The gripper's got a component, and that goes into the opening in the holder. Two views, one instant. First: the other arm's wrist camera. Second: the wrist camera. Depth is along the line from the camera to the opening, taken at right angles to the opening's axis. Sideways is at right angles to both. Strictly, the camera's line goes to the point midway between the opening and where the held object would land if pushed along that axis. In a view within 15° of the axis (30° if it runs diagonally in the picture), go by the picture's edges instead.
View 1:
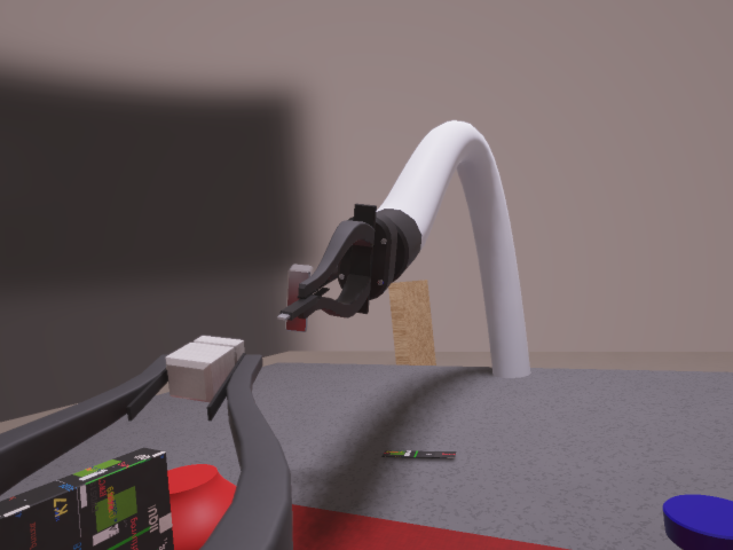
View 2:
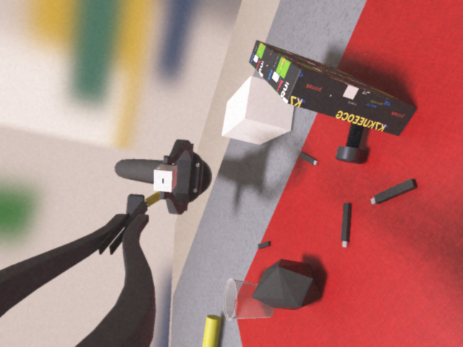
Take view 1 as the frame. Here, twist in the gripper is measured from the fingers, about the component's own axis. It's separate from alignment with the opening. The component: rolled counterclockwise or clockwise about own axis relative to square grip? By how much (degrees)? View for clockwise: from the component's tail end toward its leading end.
Can't tell exactly from this view: somewhere between 4 degrees clockwise and 26 degrees counterclockwise. I'd look again from closer, or from another side.

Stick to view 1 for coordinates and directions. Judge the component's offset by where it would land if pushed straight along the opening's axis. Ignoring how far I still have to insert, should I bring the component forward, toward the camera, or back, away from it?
I should bring it back.

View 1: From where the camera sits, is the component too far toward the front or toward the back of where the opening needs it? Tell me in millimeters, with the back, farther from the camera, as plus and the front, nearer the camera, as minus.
-4 mm

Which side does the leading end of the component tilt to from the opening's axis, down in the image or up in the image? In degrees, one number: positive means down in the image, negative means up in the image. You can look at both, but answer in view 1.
-1

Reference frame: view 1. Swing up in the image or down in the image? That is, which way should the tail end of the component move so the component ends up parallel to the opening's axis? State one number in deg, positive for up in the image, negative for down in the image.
+1

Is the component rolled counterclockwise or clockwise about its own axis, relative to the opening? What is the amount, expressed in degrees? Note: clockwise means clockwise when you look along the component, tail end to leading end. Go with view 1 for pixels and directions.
Can't tell exactly from this view: somewhere between 7 degrees clockwise and 23 degrees counterclockwise. A closer look or another angle would help.
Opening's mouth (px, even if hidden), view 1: (224, 355)
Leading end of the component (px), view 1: (281, 318)
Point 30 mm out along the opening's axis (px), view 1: (261, 330)
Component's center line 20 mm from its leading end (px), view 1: (299, 307)
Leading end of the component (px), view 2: (146, 203)
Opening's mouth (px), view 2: (163, 181)
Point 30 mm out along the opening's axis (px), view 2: (153, 192)
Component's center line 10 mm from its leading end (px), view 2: (142, 208)
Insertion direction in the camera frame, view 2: [0.00, -0.26, 0.97]
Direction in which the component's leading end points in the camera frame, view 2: [0.00, -0.29, 0.96]
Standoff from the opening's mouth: 44 mm
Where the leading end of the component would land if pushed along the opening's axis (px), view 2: (161, 184)
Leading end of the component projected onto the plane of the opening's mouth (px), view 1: (232, 353)
